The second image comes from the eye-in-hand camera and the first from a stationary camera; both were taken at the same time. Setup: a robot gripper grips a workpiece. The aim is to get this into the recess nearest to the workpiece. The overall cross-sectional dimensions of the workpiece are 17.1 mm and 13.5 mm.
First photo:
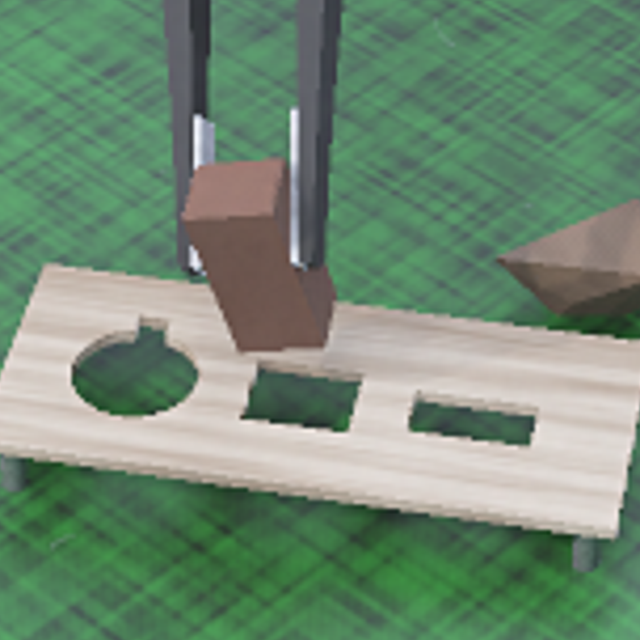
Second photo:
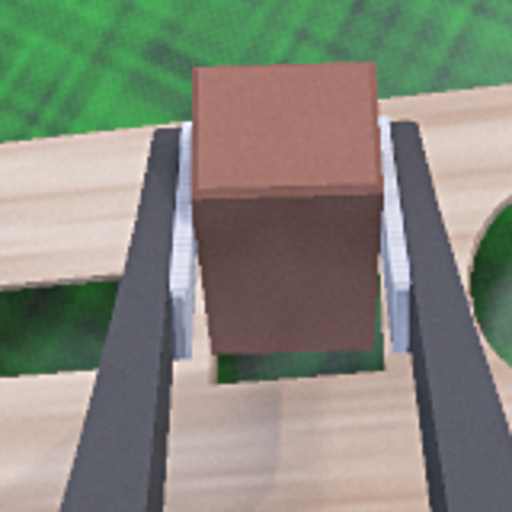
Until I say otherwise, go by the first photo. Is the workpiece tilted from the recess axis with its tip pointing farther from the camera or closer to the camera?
Farther
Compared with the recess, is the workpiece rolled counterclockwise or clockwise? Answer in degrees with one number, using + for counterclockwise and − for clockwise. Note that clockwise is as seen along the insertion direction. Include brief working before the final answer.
Across its tip, its midline runs from (249, 327) to (329, 323)
Matched to the recess, that would run from (249, 327) to (328, 324)
So it's rolled about 1° counterclockwise
Answer: 1
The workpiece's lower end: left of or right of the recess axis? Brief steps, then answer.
Tip at (289, 325), recess at (302, 395)
Gap along the axis ≈ 14.6 mm
Pushed straight in, it lands at (289, 384)
Its miss has a component of 12.9 px left
Scale that way ≈ 5.27 px/mm
Offset = 12.9 / 5.27 = 2.4 mm
Answer: Left
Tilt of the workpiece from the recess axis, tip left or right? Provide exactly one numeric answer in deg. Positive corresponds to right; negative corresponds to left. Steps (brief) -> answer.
Tip at (289, 325)
30 mm back along its center line: (244, 215)
If it were straight, that would be at (287, 199)
The difference has a component of 43.3 px left
At about 5.54 px/mm, that's 43.3 / 5.54 = 7.8 mm
Its tail end leans asin(7.8 / 30) = 15° that way, so its tip points right
Answer: 15
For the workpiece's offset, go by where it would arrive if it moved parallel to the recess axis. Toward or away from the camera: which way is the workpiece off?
Away from the camera
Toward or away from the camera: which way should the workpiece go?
Toward the camera
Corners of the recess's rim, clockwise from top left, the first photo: (258, 359), (364, 373), (347, 433), (239, 418)
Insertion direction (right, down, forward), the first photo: [0.00, 0.72, 0.69]
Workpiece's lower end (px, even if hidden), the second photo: (290, 294)
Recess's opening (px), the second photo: (294, 304)
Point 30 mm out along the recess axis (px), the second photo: (222, 233)
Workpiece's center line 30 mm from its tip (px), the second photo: (286, 164)
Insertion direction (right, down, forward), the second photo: [0.25, 0.44, 0.86]
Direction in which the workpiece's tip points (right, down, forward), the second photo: [0.02, 0.59, 0.81]
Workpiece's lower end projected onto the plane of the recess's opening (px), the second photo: (321, 325)
